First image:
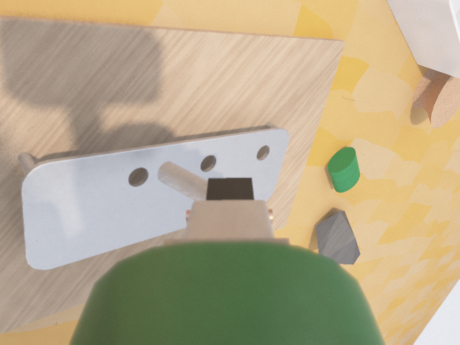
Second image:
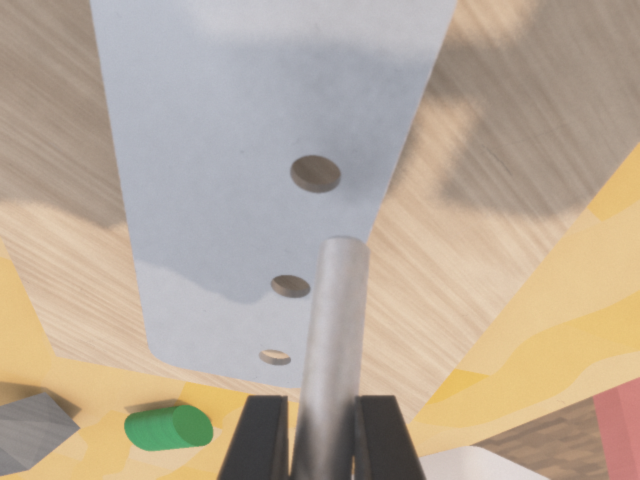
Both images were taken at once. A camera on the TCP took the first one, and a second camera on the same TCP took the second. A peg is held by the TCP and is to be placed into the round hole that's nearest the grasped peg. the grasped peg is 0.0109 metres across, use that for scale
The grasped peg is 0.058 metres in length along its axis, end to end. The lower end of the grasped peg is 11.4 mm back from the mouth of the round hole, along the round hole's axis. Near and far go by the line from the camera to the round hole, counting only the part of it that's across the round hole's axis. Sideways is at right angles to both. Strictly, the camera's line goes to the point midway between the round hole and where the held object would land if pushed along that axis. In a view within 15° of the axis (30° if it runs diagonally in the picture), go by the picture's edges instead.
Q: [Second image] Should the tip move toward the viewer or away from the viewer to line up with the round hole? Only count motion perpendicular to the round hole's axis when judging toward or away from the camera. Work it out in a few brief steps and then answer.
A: The second image: tip at [345, 243], round hole at [315, 174]
The first image: tip at [163, 170], round hole at [138, 177]
Let g be the gap along the axis, d the offset away from the second image's camera, and s the offset to the right in the second image
s ≈ 8.5 mm
In the second image it looks 13.0 mm out along the axis: 0.7 g + 0.72 d - 0.04 s = 13.0
In the first image it looks 11.0 mm across the axis (right is positive): 0.82 d + 0.57 s = 11.0
Solving: g = 11.3 mm, d = 7.5 mm
Final answer: toward
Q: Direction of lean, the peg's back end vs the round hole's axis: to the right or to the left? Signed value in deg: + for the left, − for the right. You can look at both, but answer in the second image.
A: -2
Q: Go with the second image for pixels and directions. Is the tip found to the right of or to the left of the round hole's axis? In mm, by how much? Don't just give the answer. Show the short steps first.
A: Tip at [345, 243], round hole at [315, 174]
Gap along the axis ≈ 11.4 mm
Pushed straight in, it lands at [350, 204]
Its miss has a component of 38.7 px to the right
Scale that way ≈ 4.58 px/mm
Offset = 38.7 / 4.58 = 8.4 mm
Final answer: 8.4 mm right
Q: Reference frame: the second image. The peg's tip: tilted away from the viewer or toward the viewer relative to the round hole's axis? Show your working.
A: If it were straight, the peg would be seen about 51° from end-on
It's seen about 65° from end-on
Its back end leans 65 - 51 = 14° away from the viewer, so its tip points toward the viewer
Final answer: toward
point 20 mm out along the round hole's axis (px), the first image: [158, 198]
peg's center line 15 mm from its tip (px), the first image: [186, 182]
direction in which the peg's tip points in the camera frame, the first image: [-0.79, -0.38, 0.48]
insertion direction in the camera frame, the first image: [-0.61, -0.48, 0.63]
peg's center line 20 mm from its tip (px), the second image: [335, 337]
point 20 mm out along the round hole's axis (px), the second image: [301, 247]
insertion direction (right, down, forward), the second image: [0.13, -0.76, 0.64]
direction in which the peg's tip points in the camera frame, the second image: [0.11, -0.90, 0.43]
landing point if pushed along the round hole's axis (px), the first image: [152, 159]
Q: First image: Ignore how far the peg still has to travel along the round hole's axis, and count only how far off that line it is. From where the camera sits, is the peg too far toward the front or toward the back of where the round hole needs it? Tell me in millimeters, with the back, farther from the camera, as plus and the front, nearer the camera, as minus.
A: -2.2 mm
